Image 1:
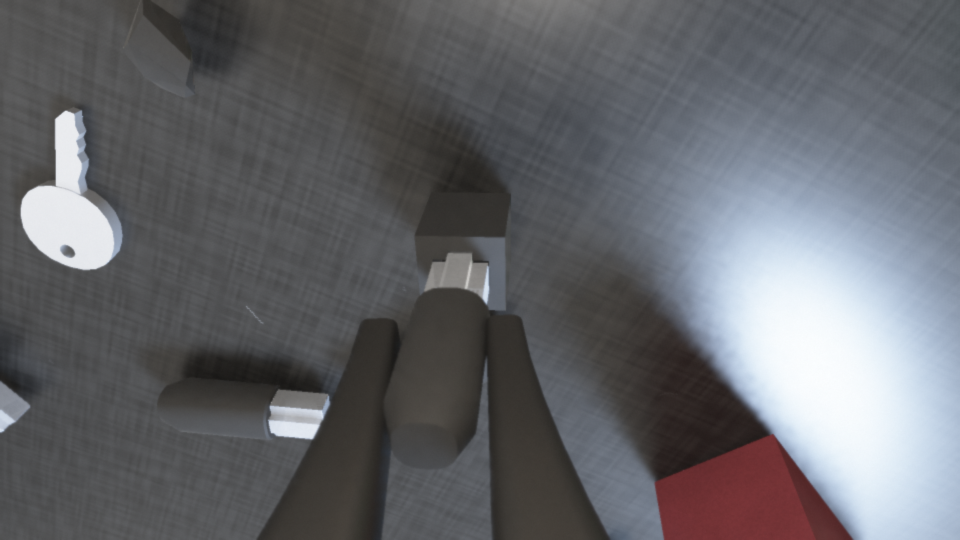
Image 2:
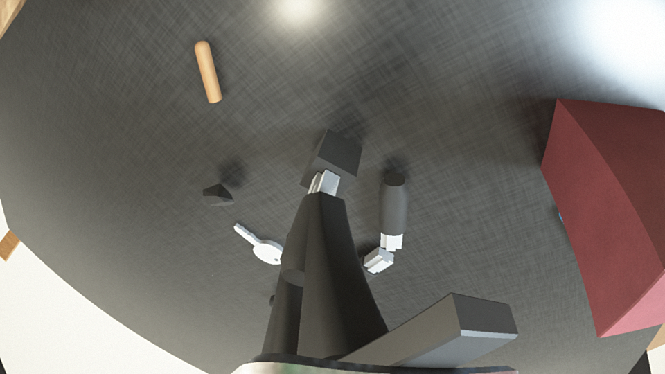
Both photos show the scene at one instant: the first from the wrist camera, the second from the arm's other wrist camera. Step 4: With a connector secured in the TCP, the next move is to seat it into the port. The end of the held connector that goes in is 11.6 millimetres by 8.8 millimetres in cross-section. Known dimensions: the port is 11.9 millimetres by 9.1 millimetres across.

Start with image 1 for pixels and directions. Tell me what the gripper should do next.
It's lined up and straight, so push it straight in.
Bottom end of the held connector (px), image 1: (461, 275)
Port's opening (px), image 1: (461, 274)
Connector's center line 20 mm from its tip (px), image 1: (448, 332)
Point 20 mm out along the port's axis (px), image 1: (448, 331)
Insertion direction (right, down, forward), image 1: [0.10, -0.52, 0.85]
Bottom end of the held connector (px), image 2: (327, 181)
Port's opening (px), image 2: (326, 180)
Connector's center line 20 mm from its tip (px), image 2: (316, 215)
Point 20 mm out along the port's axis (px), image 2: (315, 215)
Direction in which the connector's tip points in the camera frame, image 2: [0.19, -0.66, 0.73]
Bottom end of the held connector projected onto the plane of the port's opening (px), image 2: (327, 181)
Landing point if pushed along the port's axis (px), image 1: (461, 274)
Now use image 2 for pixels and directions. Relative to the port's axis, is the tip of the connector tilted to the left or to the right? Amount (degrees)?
0.1 degrees left
